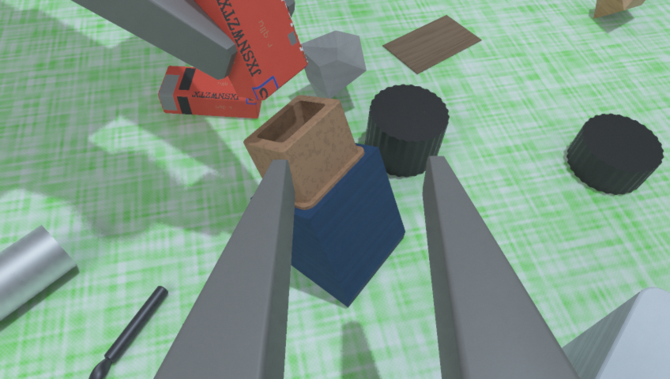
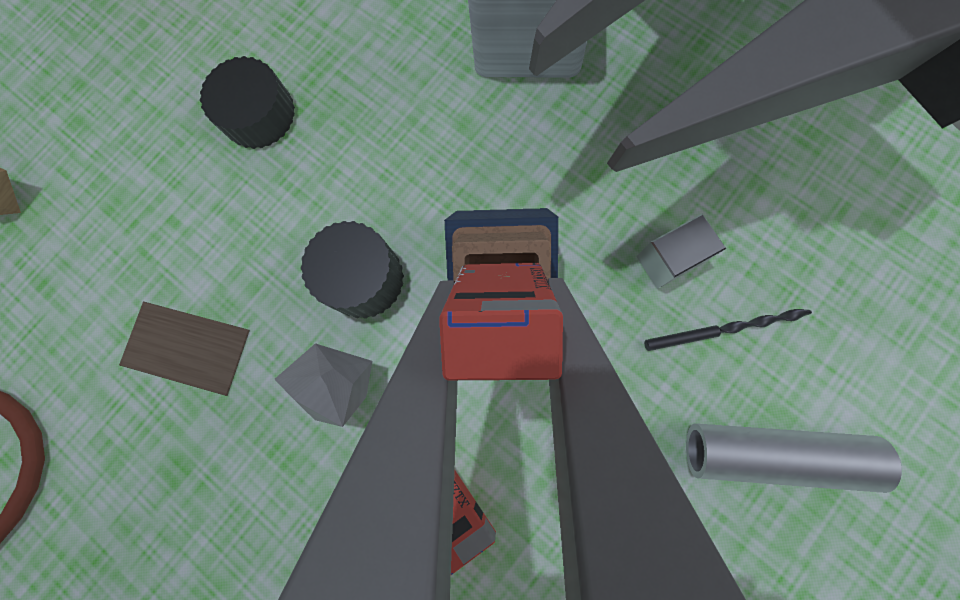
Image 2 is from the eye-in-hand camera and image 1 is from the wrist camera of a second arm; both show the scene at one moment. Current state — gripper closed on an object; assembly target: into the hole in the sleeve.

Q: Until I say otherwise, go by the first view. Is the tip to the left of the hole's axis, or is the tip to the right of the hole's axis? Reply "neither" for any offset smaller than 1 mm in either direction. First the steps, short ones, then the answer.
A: Tip at [274, 81], hole at [291, 120]
Gap along the axis ≈ 14.2 mm
Pushed straight in, it lands at [291, 120]
Its miss has a component of 0.0 px to the right
Scale that way ≈ 3.15 px/mm
Offset = 0.0 / 3.15 = 0.0 mm
Answer: neither
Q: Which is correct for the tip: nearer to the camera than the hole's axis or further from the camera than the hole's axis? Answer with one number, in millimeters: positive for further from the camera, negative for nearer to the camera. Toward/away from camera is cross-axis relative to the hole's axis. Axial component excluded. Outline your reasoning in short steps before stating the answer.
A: Tip at [274, 81], hole at [291, 120]
Gap along the axis ≈ 14.2 mm
Pushed straight in, it lands at [291, 120]
Its miss has a component of 0.0 px nearer to the camera
Scale that way ≈ 1.43 px/mm
Offset = 0.0 / 1.43 = 0.0 mm
Answer: 0.0
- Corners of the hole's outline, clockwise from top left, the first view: [254, 137], [298, 100], [327, 104], [282, 143]
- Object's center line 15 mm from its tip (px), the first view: [253, 34]
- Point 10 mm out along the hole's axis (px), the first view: [279, 93]
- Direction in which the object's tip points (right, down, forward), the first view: [0.31, 0.74, 0.59]
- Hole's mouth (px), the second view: [501, 276]
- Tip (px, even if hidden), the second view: [501, 287]
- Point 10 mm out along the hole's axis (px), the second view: [501, 283]
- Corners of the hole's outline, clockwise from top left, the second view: [464, 254], [538, 252], [538, 297], [465, 299]
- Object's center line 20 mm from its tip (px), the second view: [501, 307]
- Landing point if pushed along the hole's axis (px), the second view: [501, 276]
